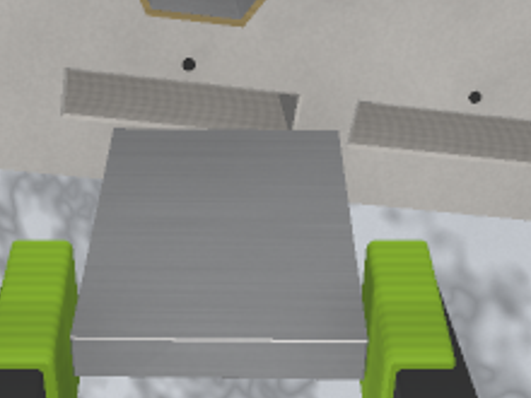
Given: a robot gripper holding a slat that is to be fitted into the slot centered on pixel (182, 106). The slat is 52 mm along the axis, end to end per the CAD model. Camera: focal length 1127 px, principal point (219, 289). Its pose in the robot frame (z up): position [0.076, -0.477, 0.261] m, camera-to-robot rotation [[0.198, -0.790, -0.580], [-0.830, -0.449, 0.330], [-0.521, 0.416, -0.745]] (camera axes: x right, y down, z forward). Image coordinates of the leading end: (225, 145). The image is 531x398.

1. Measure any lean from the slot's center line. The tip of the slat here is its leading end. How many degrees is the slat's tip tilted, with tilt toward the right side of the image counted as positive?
6°

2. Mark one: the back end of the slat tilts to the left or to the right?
left

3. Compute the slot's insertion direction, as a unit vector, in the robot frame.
[-0.03, 0.59, -0.80]

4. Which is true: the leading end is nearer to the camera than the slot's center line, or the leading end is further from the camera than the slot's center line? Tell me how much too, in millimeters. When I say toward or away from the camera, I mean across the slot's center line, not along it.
5.7 mm further

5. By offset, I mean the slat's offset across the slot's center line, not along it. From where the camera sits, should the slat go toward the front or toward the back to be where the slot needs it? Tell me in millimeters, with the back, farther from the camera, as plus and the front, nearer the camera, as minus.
-5.7 mm

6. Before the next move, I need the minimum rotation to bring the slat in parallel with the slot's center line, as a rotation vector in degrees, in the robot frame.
[6, 1, 1]

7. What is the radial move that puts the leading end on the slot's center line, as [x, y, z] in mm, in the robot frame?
[3.6, 5.9, 4.2]

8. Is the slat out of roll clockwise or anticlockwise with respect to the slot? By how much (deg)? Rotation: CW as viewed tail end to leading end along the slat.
9° anticlockwise

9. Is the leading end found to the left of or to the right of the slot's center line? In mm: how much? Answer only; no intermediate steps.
5.7 mm right

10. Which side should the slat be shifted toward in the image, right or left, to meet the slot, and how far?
Left, 5.7 mm
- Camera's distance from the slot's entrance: 17.6 cm
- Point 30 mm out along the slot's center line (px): (194, 206)
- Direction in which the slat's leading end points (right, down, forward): [0.02, -0.58, 0.81]
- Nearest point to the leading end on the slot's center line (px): (183, 118)
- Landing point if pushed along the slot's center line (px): (223, 133)
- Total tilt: 6°
